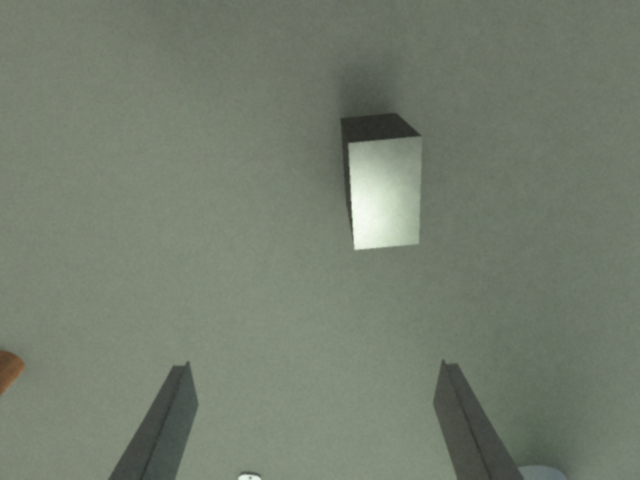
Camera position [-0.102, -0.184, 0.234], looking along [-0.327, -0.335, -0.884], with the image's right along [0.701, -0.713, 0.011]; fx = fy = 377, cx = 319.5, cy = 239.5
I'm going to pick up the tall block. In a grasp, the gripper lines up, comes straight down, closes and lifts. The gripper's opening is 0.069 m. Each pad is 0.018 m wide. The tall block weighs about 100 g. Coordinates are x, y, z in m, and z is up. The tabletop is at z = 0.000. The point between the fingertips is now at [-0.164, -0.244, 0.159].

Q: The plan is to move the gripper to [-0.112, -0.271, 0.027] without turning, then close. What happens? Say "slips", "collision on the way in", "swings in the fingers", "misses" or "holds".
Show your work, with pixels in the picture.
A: Open fingertips: [352, 175] and [473, 175]
Their height above the table: 0.027 m
Way in: a finger hits the tall block at [359, 180].
Answer: collision on the way in
